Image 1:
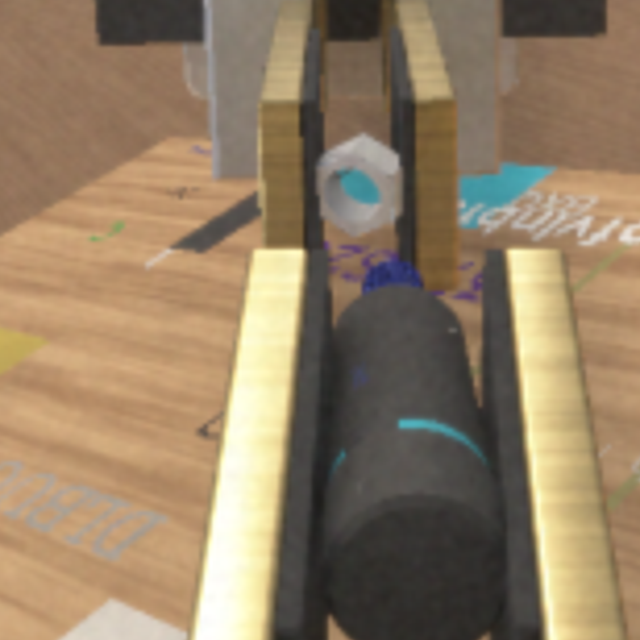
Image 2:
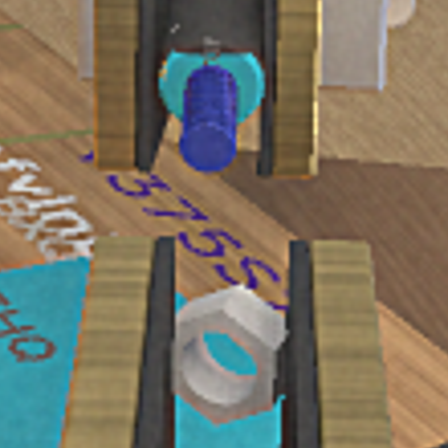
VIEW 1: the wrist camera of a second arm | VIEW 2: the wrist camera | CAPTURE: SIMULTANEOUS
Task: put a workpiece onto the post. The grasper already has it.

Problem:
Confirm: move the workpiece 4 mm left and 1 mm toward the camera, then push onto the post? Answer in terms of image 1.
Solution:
Not yet. That move goes the wrong way. Tilt the workpiece's tail end 20° left and 6° away from the camera, pivoting on its leading end. Shift the workpiece 4 mm right and 1 mm toward the camera. Then push it straight on.
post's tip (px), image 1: (392, 287)
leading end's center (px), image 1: (352, 195)
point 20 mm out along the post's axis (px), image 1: (386, 221)
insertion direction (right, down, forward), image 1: [0.05, 0.28, -0.96]
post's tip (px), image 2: (207, 149)
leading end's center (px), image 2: (239, 340)
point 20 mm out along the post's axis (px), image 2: (202, 255)
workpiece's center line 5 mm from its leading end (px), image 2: (219, 367)
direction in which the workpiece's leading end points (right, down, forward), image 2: [0.33, -0.36, 0.87]
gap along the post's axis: 32 mm
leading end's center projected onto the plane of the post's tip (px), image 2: (242, 156)
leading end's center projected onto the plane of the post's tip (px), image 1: (354, 296)
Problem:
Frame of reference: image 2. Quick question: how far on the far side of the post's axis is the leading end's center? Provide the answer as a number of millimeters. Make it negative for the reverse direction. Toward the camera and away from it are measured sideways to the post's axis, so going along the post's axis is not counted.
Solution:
1
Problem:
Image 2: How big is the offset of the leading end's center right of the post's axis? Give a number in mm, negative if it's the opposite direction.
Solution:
4
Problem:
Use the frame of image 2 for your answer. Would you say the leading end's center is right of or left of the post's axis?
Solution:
right
